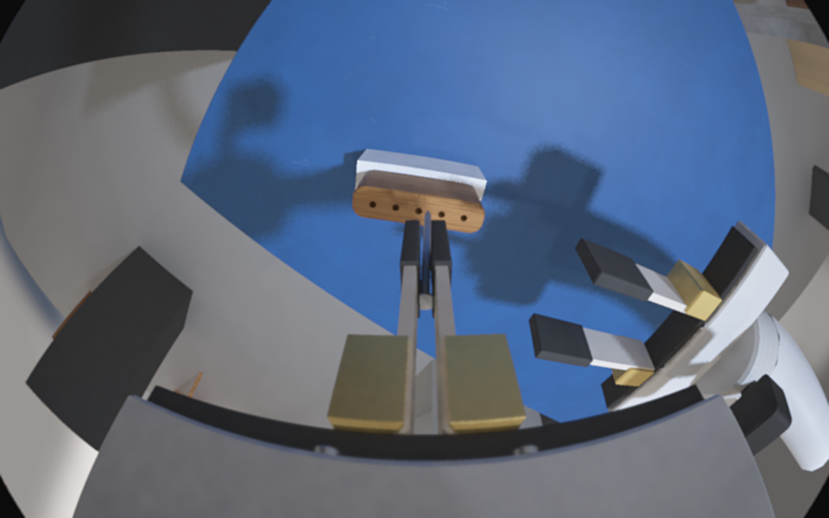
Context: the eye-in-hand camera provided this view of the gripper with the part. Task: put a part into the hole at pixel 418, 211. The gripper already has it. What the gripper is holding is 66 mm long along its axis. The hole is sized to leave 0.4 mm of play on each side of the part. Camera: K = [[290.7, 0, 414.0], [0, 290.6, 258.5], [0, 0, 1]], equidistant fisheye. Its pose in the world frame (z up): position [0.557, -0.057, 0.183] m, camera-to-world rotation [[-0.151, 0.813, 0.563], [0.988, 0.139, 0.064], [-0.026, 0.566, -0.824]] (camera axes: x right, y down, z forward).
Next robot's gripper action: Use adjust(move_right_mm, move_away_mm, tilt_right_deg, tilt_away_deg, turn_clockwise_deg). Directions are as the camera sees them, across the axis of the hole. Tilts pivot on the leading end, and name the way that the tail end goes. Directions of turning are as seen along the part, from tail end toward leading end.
adjust(-5.2, 5.0, 2, -3, 0)
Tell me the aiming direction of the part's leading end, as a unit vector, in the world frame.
[-0.06, 0.02, -1.00]
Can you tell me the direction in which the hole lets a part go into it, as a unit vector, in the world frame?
[0.00, 0.00, -1.00]
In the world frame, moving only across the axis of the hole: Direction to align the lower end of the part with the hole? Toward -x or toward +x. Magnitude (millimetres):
+x, 5.7 mm
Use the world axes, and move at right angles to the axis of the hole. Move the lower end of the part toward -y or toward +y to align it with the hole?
-y
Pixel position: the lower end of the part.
(428, 210)
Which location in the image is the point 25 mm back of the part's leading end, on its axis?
(427, 236)
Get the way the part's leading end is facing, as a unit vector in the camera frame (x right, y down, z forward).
[0.06, -0.61, 0.79]
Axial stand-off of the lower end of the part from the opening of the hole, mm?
9.7 mm
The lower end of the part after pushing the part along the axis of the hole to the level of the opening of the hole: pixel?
(427, 203)
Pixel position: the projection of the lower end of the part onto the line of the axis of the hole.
(418, 218)
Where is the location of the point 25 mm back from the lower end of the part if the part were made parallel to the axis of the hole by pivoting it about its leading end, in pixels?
(428, 233)
